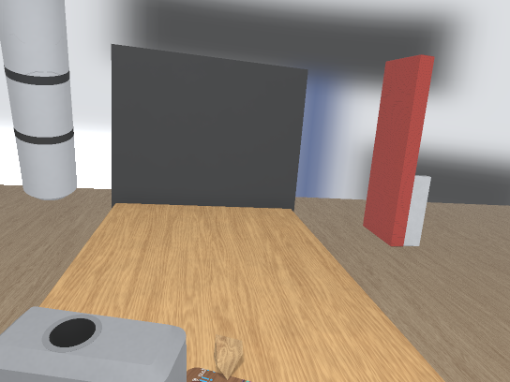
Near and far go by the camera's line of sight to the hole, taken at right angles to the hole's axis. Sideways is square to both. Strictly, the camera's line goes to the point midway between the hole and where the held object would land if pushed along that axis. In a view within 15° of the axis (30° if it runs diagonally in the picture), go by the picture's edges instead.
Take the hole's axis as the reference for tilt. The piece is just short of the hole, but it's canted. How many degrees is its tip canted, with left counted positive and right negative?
+2°

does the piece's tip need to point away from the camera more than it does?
no

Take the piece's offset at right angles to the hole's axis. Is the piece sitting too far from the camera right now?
No
